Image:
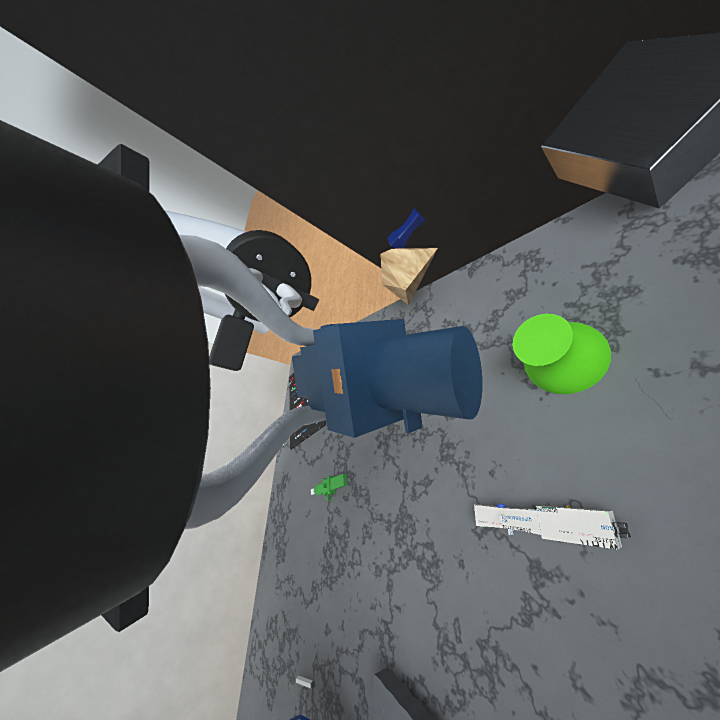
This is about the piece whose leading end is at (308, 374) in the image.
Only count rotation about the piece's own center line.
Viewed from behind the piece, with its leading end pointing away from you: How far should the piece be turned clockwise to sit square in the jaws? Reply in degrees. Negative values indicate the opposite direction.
8.5
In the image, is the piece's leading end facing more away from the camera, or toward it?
away
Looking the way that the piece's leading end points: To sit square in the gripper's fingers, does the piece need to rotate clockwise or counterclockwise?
clockwise
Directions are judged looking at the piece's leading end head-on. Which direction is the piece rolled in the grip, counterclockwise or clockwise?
clockwise
